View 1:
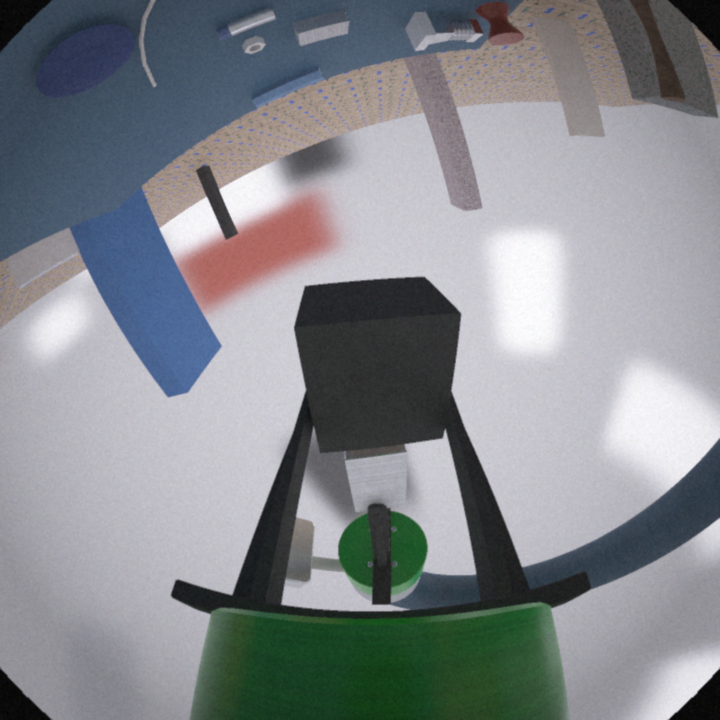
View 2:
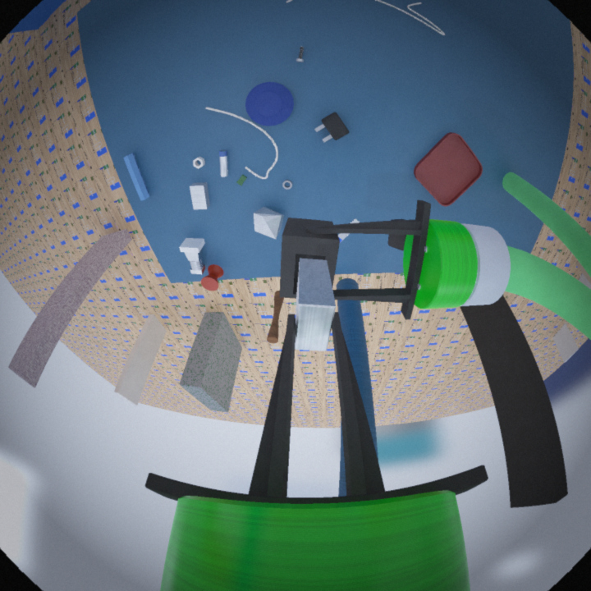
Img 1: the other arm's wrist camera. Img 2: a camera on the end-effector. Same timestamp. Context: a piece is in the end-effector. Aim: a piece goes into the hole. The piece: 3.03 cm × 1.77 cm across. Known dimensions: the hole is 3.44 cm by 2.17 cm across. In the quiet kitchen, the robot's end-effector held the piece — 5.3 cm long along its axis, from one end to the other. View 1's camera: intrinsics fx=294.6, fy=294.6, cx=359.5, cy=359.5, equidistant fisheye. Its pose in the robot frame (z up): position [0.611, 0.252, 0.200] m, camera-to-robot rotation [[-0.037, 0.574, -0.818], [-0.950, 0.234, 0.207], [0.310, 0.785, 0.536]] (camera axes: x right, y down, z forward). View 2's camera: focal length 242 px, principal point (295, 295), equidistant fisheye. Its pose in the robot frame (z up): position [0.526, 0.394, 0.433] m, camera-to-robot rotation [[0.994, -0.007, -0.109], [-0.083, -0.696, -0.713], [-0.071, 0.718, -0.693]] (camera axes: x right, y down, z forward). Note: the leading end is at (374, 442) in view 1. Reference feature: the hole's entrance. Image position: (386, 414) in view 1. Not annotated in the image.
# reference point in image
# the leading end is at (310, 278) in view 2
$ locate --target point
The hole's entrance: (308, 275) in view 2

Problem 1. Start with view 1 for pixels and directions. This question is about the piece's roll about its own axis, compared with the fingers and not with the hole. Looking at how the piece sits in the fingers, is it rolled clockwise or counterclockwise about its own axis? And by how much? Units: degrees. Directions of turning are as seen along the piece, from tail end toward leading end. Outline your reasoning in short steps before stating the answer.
Across its leading end, its midline runs from (345, 445) to (402, 438)
Square in the fingers, that would run from (345, 442) to (403, 440)
So it's rolled about 8° clockwise
Answer: 8° clockwise
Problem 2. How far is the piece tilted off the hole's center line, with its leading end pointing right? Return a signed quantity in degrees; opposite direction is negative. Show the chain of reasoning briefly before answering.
Leading end at (374, 442)
50 mm back along its center line: (378, 495)
If it were straight, that would be at (376, 494)
The difference has a component of 2.7 px right
At about 1.62 px/mm, that's 2.7 / 1.62 = 1.7 mm
Its tail end leans asin(1.7 / 50) = 2° that way, so its leading end points left
Answer: -2
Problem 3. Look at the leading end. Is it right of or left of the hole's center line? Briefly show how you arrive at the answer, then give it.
Leading end at (374, 442), hole at (386, 414)
Gap along the axis ≈ 17.2 mm
Pushed straight in, it lands at (372, 417)
Its miss has a component of 13.6 px left
Scale that way ≈ 2.18 px/mm
Offset = 13.6 / 2.18 = 6.2 mm
Answer: left
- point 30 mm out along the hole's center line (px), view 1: (386, 455)
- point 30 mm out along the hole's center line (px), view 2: (308, 296)
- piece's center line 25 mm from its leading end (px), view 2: (312, 299)
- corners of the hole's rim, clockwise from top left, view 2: (295, 253), (325, 256), (320, 296), (292, 294)
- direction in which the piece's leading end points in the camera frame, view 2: [0.03, -0.55, 0.84]
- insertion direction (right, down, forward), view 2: [0.04, -0.52, 0.85]
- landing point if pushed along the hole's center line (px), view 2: (310, 268)
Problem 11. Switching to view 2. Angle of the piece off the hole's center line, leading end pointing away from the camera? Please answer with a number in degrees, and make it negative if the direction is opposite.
-2
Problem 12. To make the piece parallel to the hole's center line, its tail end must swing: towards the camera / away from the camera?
towards
